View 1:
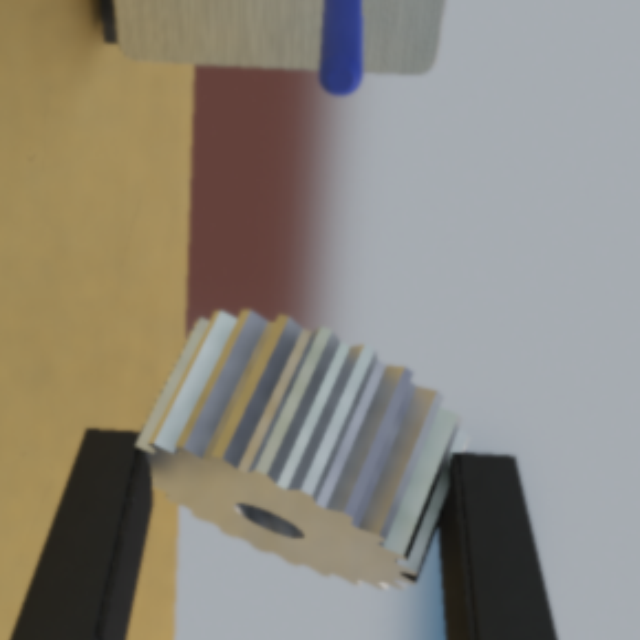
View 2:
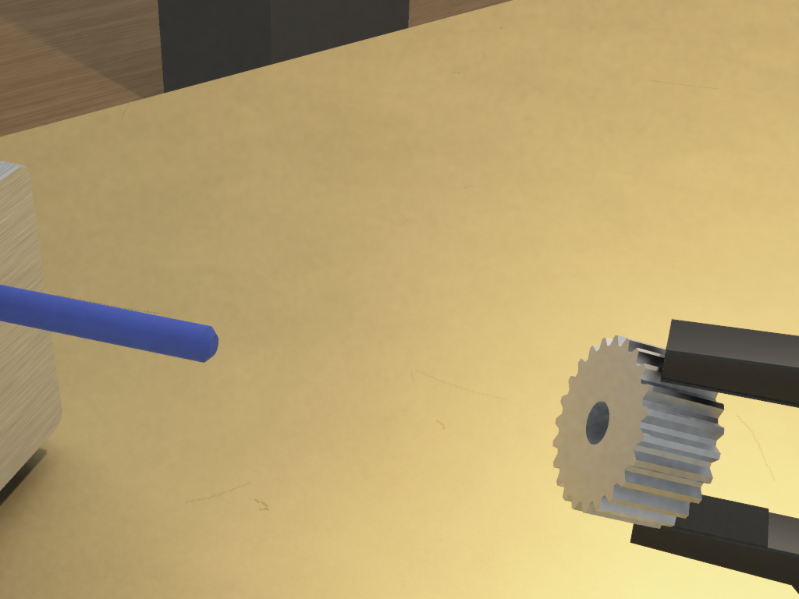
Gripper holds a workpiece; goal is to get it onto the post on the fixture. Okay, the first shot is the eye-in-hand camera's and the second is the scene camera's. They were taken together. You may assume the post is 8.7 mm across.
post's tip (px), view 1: (340, 79)
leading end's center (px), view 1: (325, 394)
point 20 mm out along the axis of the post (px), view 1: (338, 130)
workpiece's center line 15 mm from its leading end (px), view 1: (279, 497)
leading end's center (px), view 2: (597, 422)
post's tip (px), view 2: (214, 345)
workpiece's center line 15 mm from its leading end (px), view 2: (656, 437)
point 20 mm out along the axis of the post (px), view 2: (295, 362)
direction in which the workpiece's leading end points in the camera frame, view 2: [-0.92, -0.24, -0.31]
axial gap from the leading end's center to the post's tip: 0.089 m
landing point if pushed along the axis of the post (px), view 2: (215, 346)
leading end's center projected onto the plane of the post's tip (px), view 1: (337, 83)
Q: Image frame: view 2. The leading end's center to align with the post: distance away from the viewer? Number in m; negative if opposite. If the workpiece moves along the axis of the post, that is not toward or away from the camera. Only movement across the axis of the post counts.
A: -0.001
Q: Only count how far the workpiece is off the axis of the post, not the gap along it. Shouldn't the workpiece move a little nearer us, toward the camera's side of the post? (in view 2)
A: Yes
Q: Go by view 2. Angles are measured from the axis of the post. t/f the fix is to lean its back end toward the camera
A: true
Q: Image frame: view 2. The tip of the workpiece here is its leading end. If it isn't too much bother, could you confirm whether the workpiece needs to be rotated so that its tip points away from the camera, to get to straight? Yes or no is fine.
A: Yes
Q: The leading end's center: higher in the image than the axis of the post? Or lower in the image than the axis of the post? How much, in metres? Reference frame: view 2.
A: 0.000 m
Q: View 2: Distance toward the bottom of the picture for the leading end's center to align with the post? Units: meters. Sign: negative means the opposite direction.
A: 0.000
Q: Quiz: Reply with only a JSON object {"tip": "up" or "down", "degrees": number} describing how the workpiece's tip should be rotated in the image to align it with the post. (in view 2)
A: {"tip": "down", "degrees": 2}
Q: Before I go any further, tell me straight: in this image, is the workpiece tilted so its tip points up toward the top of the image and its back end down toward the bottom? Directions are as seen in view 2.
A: Yes
